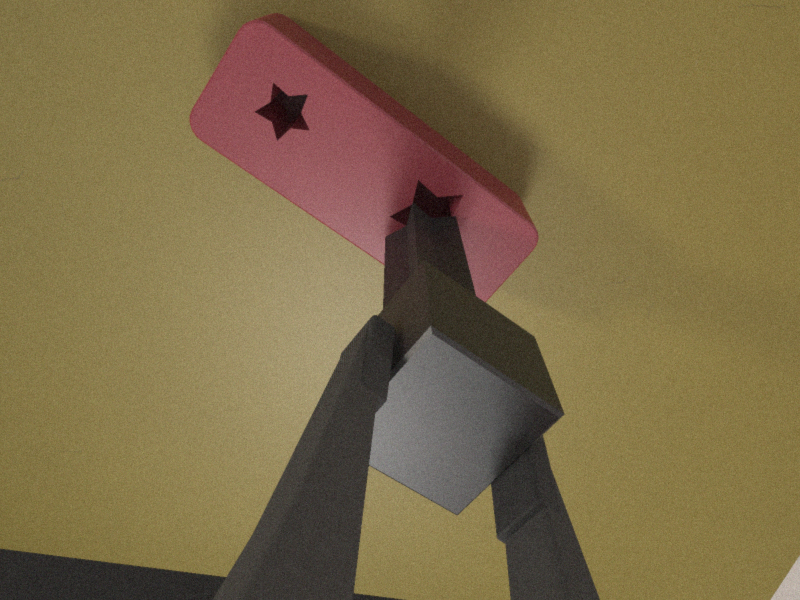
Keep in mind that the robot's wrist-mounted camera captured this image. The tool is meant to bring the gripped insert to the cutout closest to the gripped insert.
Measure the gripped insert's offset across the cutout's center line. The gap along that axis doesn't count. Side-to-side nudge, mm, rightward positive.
3.0 mm

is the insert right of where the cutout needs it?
no

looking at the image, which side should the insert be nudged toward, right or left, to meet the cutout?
right

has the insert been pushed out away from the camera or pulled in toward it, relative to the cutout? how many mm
pushed out away from the camera, 7.8 mm

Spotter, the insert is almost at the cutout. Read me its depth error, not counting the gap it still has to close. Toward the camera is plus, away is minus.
-7.8 mm
